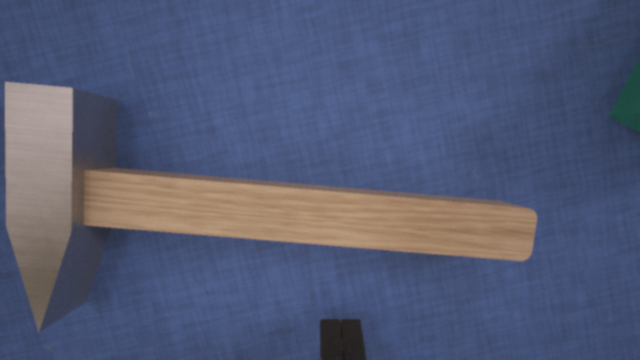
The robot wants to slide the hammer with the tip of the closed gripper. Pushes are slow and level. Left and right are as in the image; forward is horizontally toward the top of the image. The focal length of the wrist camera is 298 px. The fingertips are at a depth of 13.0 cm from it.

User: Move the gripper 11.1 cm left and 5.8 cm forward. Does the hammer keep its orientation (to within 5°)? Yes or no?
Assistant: Yes
